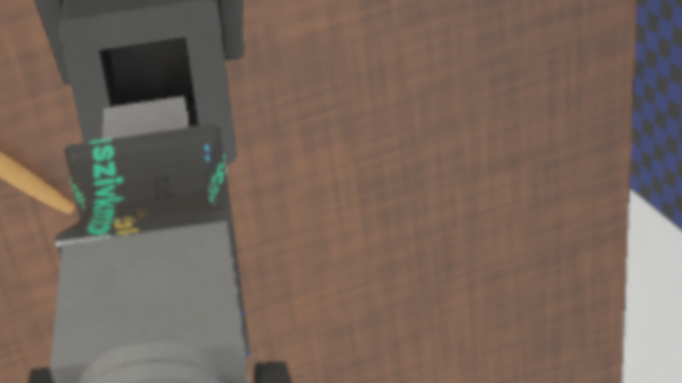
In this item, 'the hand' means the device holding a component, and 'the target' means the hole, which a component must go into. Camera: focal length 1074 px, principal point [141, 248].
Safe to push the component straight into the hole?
Yes. It's lined up and straight, so guide it straight in.
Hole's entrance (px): [151, 96]
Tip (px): [152, 146]
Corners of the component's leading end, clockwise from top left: [109, 107], [179, 97], [193, 183], [126, 192]
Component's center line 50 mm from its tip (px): [157, 321]
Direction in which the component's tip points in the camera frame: [-0.01, -0.58, 0.82]
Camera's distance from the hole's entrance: 21.1 cm
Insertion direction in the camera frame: [0.00, -0.58, 0.82]
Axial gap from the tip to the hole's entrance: 19 mm
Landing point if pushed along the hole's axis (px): [151, 96]
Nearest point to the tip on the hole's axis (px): [152, 146]
